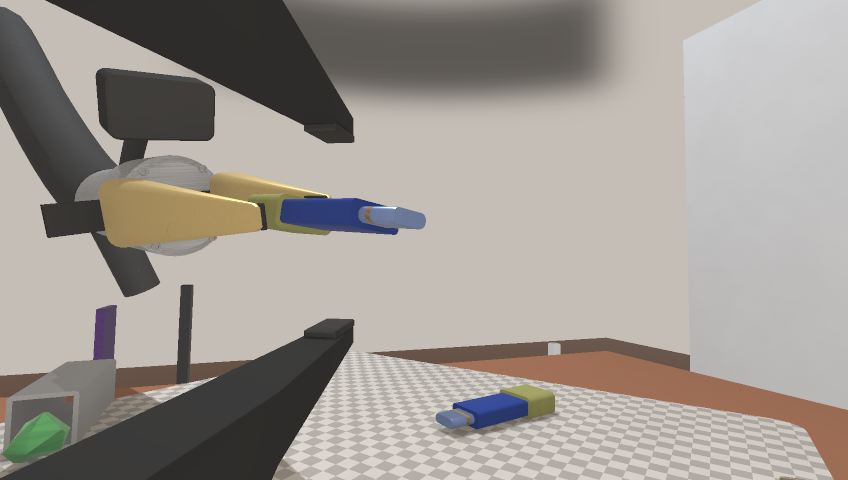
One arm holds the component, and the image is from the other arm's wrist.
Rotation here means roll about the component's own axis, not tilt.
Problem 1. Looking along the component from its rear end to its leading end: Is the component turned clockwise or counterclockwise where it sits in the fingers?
counterclockwise
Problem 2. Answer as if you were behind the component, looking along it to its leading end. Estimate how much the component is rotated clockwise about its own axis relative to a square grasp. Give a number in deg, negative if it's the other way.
-17
